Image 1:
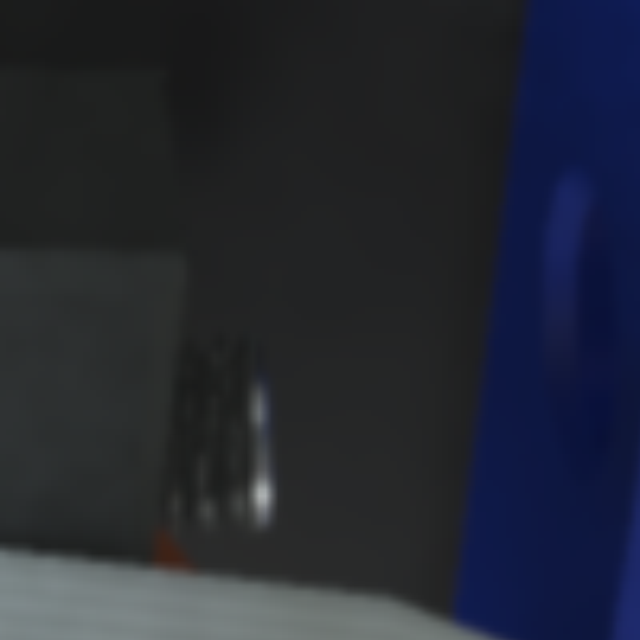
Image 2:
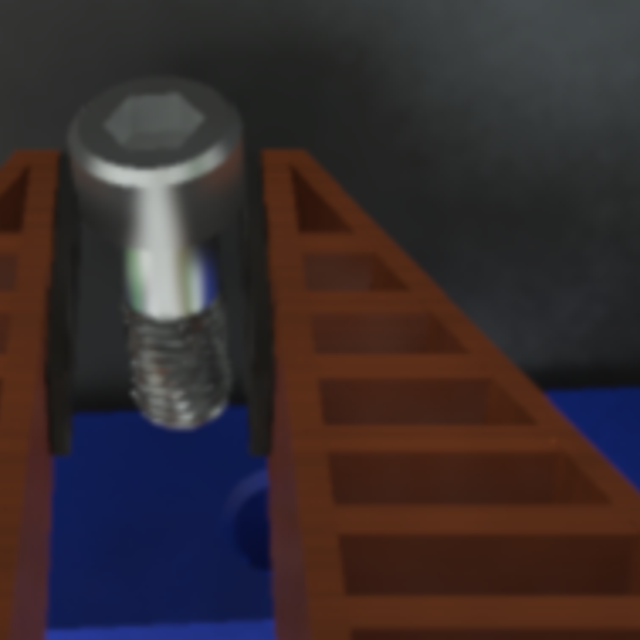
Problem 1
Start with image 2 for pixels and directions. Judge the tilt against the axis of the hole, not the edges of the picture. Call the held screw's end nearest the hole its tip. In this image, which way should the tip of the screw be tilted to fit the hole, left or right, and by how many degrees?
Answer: Left, 3 degrees

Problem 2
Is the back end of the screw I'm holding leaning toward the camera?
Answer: No.

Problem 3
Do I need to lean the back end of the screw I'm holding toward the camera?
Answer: Yes.

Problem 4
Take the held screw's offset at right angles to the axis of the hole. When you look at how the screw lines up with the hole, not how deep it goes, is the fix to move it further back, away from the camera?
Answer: No

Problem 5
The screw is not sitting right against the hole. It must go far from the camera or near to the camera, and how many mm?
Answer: Near to the camera, by 4.6 mm.

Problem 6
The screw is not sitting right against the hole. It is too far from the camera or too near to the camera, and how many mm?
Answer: Too far from the camera, by 4.6 mm.

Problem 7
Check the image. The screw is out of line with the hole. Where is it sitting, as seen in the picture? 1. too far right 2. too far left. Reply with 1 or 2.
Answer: 2

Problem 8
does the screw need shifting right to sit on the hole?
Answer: yes
